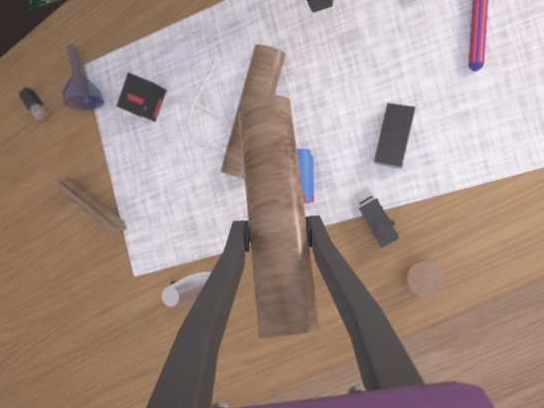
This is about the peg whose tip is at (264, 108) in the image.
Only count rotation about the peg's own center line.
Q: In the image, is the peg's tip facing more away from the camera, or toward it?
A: Away
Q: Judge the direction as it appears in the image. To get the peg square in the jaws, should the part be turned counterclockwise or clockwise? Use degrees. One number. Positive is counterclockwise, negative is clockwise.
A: -30
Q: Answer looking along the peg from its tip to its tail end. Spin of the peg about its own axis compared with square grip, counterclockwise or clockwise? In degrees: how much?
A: 30° clockwise
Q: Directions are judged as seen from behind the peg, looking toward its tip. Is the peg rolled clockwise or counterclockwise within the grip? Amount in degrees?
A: 30° counterclockwise
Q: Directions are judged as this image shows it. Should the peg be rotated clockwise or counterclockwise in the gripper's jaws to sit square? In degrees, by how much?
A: 30° clockwise
